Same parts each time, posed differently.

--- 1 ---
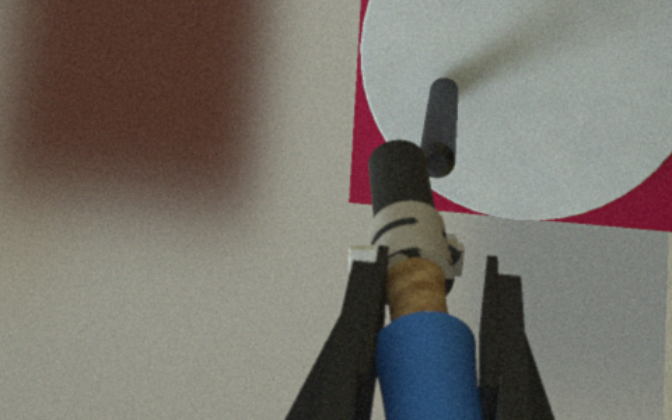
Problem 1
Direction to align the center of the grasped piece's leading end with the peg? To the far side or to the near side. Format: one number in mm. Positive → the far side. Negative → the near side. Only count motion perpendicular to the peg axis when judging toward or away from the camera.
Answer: 0.2

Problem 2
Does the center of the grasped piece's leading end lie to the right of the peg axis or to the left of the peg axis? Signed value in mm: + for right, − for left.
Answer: -8.3

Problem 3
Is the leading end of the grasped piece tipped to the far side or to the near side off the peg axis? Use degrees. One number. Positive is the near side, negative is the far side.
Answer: 18

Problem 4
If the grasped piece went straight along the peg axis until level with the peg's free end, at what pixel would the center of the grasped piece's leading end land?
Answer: [398, 155]

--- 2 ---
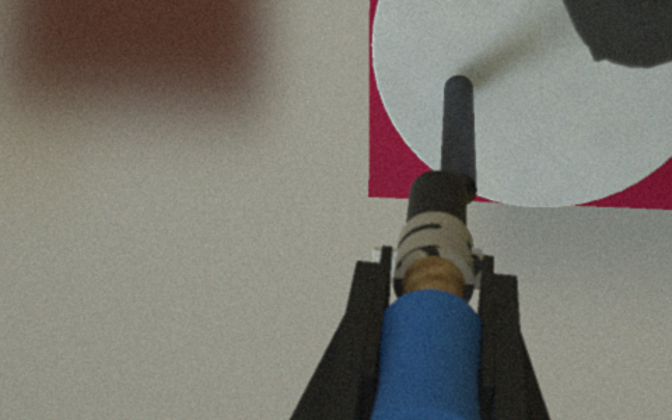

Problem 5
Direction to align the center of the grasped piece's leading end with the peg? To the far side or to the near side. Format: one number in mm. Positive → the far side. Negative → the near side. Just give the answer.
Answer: 0.0

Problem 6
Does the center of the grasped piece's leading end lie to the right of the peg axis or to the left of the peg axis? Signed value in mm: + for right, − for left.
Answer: -4.3

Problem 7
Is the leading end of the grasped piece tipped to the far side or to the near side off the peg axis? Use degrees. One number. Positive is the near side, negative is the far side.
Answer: 0

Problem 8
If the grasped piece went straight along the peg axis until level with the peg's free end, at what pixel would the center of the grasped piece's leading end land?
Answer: [438, 192]

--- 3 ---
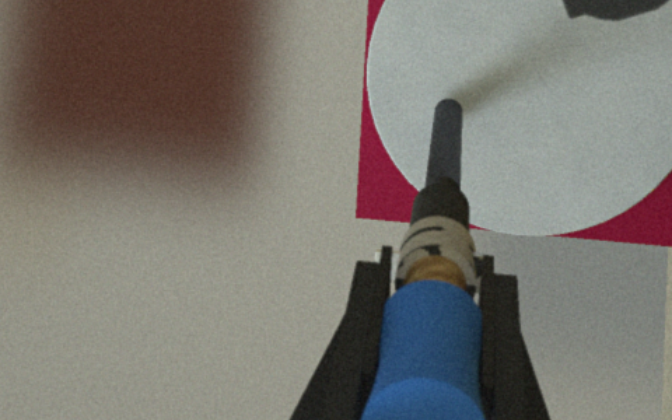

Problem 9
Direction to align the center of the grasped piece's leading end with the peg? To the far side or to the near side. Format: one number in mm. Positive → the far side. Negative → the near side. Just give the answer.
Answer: 0.0

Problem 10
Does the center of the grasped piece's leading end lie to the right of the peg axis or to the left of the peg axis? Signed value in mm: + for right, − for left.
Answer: 0.0

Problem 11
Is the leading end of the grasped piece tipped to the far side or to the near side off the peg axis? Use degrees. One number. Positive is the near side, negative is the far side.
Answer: 0

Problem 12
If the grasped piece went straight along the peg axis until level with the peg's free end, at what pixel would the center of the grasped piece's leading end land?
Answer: [442, 196]

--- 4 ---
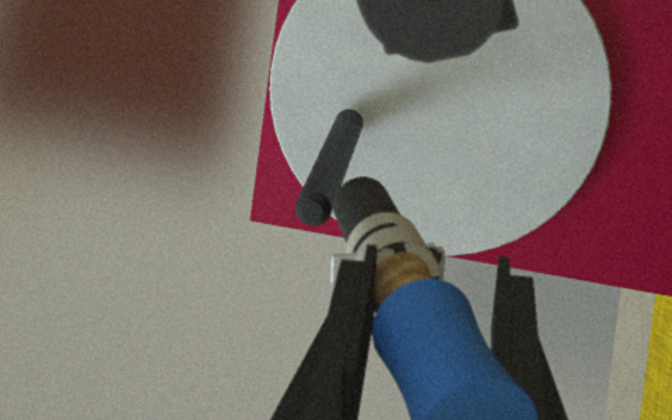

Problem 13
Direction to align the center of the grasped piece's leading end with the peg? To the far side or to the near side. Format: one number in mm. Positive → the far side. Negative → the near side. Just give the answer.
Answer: 6.6

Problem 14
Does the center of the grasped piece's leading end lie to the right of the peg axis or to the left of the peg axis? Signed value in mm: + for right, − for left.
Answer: 9.2

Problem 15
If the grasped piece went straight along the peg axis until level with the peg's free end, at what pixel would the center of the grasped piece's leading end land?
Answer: [361, 199]
